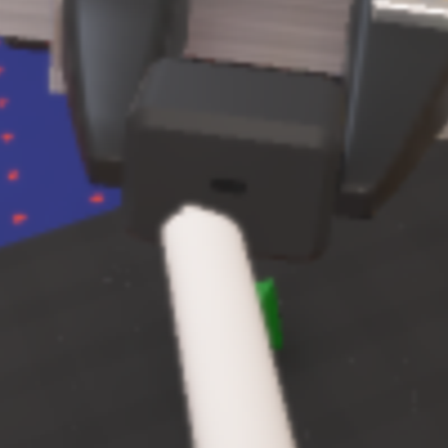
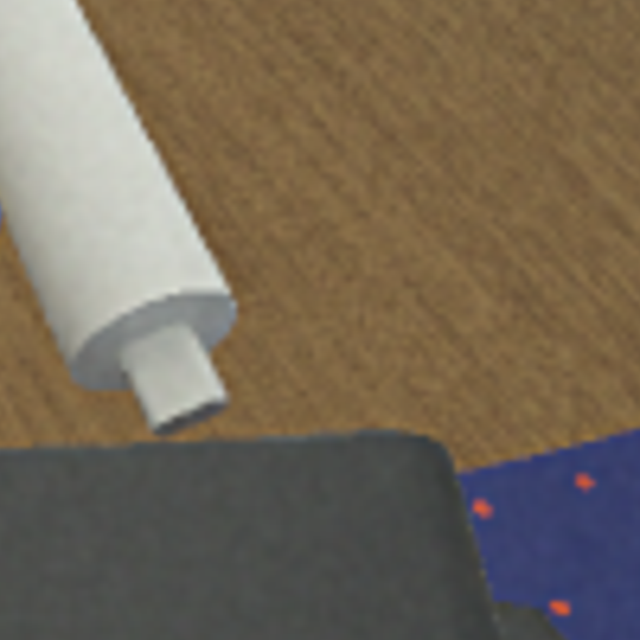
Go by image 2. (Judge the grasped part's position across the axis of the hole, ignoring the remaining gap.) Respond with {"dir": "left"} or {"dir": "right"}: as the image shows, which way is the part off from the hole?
{"dir": "right"}

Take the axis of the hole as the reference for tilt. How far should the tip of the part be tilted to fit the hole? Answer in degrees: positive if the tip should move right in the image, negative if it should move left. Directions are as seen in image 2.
-13°

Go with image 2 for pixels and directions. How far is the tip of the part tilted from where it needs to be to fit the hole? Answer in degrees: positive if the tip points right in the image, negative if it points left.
+13°

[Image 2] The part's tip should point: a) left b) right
a

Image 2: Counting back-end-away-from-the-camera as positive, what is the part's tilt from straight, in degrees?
-4 degrees

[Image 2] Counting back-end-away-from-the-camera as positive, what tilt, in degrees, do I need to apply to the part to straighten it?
4 degrees
